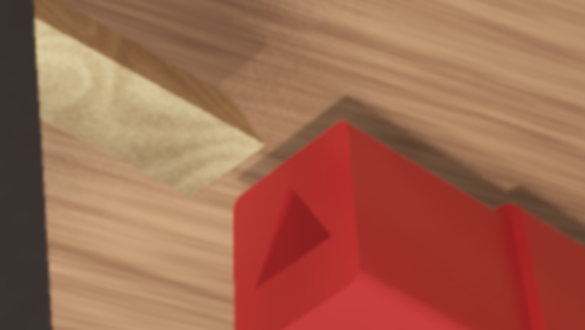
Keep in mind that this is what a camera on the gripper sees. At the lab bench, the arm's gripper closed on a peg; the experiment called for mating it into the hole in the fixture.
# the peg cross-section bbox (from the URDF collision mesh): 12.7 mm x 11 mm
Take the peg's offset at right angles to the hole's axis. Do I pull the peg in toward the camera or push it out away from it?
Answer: Push it out away from the camera, 1.4 mm.
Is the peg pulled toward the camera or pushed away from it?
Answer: pulled
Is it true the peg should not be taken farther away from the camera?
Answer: No
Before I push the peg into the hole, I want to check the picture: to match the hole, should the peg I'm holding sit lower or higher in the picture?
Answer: lower
